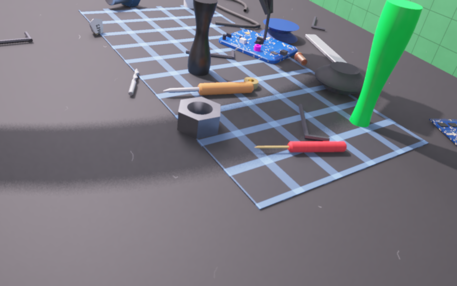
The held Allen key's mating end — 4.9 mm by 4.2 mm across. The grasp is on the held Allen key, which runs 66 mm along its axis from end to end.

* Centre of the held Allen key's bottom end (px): (264, 39)
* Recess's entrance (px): (257, 45)
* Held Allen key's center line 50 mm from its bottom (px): (270, 3)
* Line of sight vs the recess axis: 70.0°
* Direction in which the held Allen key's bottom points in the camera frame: [-0.11, 0.82, 0.57]
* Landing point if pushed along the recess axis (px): (263, 44)
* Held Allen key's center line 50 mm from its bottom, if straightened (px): (271, 3)
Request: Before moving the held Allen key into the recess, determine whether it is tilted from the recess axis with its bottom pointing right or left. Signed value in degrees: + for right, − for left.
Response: 1.0
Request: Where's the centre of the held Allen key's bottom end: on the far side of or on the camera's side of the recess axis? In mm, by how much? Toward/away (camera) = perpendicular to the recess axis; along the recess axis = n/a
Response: Unclear from this view: somewhere between 3.0 mm to the camera's side and 14.0 mm to the far side. I'd look again from closer, or from another side.
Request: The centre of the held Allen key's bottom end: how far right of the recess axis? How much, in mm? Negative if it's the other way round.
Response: 7.4
